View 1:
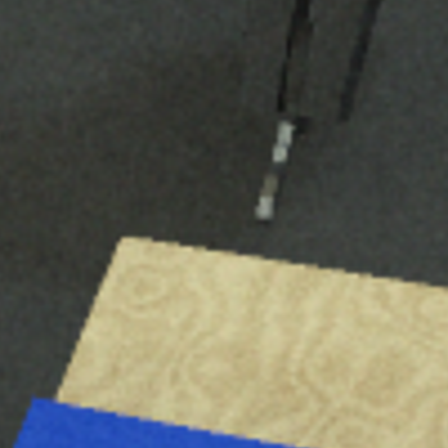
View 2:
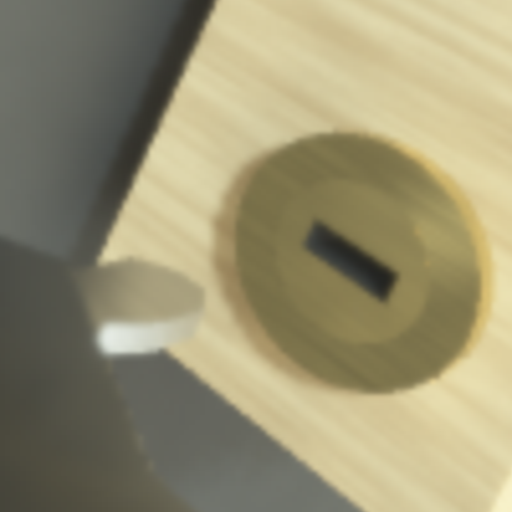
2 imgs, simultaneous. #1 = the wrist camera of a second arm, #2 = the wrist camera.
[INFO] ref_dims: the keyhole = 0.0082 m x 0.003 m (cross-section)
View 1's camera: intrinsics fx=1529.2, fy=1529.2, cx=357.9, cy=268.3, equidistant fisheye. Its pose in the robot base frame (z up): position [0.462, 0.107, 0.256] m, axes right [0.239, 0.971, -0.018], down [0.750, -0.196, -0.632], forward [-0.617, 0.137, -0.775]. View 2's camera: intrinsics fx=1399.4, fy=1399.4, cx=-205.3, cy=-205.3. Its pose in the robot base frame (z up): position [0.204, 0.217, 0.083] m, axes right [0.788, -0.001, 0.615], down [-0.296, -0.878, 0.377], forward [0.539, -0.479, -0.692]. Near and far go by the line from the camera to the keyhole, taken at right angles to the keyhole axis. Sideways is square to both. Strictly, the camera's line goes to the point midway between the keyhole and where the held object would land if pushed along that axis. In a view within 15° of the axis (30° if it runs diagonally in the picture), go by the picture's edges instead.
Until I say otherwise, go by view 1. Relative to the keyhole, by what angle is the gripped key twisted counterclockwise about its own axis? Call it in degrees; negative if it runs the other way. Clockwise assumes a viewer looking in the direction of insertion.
2
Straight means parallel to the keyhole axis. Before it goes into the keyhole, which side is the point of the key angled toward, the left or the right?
It's angled toward the right.
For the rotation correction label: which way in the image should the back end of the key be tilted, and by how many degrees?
Right, 2°
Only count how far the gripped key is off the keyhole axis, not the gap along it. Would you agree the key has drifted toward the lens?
No
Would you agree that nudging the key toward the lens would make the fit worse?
No
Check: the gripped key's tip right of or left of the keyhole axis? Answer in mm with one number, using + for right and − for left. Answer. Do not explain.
-1
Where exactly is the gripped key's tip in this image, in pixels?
(263, 221)
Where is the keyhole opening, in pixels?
(243, 303)
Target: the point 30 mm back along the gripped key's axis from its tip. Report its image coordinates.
(295, 109)
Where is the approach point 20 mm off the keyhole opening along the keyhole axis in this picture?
(271, 219)
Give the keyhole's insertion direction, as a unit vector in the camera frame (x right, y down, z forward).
[-0.22, 0.76, -0.61]
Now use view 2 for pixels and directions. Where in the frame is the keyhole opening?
(349, 260)
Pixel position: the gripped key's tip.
(186, 292)
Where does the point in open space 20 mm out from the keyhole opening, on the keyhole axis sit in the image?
(237, 288)
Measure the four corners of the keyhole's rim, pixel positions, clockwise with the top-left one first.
(316, 217), (400, 274), (385, 304), (302, 246)
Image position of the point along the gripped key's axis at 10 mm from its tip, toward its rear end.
(112, 314)
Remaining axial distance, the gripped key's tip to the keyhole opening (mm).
22 mm
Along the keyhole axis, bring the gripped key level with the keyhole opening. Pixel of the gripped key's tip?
(311, 262)
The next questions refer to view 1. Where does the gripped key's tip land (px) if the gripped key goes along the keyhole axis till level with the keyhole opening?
(232, 311)
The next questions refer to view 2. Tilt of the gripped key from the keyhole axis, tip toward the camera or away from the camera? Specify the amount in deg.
toward, 2 deg
